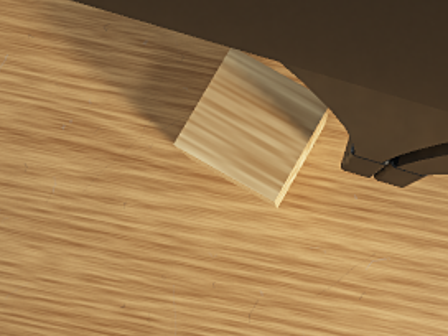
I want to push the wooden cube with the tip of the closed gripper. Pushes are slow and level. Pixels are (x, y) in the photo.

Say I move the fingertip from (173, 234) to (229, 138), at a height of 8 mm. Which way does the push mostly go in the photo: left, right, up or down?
up

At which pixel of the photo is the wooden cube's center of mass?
(256, 133)

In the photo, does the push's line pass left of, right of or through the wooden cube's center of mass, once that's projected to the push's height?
Left of it

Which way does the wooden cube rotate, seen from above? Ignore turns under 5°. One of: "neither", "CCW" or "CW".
CW
